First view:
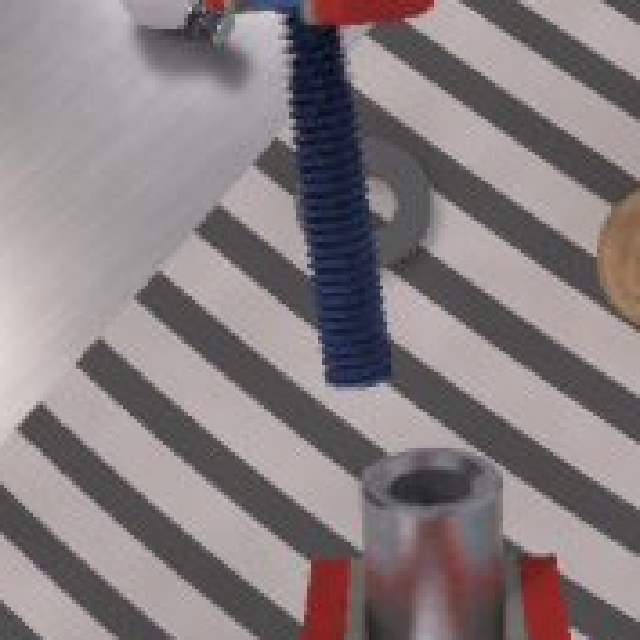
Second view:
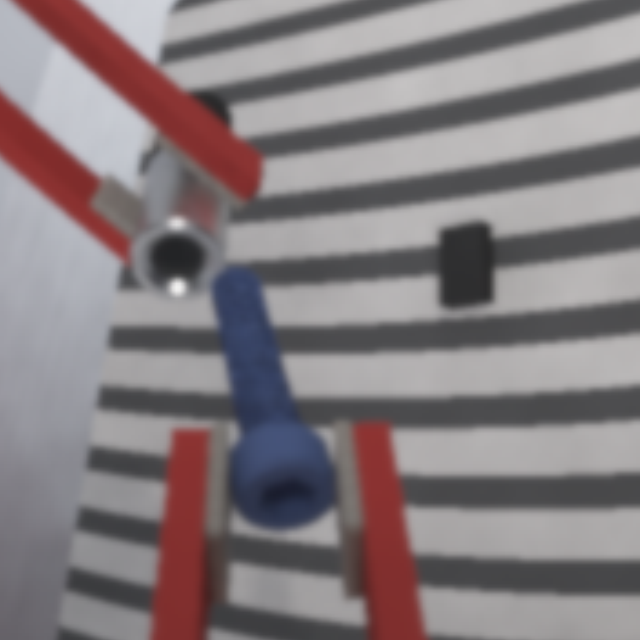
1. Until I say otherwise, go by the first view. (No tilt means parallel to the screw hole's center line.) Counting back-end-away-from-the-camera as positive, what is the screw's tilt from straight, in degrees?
6 degrees

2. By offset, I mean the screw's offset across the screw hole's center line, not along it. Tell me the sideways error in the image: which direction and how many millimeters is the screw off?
Left, 6 mm

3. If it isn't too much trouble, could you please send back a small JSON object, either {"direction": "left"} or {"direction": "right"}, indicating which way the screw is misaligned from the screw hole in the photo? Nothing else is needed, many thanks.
{"direction": "left"}

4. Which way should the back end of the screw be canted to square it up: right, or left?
It should be canted right.

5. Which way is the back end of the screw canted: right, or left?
It's canted left.

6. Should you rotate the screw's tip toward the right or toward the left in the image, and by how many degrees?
Toward the left, 5°

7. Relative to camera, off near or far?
Far

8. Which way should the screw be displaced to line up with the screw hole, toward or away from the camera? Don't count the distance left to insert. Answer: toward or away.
toward

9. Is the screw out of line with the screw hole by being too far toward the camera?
No
